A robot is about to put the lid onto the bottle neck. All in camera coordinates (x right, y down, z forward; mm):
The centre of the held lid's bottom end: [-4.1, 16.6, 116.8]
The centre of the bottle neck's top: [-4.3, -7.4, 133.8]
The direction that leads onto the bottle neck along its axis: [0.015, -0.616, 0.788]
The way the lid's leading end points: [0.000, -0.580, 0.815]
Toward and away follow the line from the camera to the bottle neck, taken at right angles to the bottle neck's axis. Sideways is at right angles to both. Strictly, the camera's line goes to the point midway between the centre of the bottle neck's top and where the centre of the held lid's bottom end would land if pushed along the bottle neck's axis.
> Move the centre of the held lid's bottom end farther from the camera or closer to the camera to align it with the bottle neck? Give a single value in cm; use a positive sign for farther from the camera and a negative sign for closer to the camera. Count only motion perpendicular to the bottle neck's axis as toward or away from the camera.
-0.8
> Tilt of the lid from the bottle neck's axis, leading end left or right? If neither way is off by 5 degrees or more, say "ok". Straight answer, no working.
ok
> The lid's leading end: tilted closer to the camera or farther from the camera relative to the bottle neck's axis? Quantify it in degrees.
3 degrees farther
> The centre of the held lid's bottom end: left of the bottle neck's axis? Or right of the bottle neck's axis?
Right
